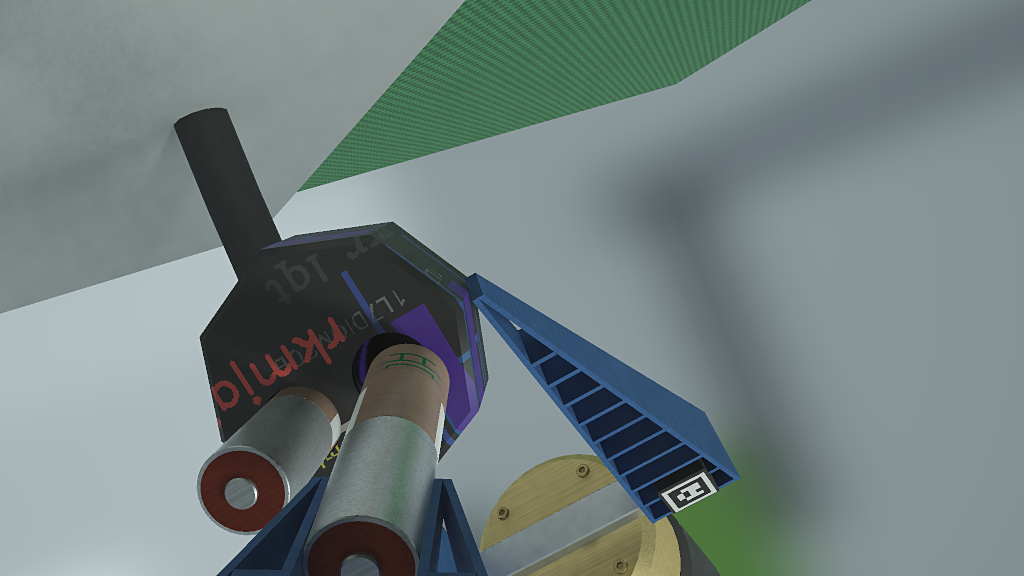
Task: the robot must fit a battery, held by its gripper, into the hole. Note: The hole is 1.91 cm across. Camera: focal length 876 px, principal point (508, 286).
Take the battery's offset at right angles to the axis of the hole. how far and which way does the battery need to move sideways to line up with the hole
4.6 mm left
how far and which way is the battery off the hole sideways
4.6 mm right
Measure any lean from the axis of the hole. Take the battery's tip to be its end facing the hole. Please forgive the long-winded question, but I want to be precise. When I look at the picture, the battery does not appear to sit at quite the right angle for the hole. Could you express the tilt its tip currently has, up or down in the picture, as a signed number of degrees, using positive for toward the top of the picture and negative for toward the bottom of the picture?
+9.3°
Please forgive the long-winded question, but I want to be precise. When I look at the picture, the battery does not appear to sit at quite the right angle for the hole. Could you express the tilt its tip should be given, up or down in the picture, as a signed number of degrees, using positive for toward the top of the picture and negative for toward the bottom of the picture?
-9.3°
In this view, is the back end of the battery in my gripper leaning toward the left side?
No
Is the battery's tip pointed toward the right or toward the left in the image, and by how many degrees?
Toward the left, 3.4°
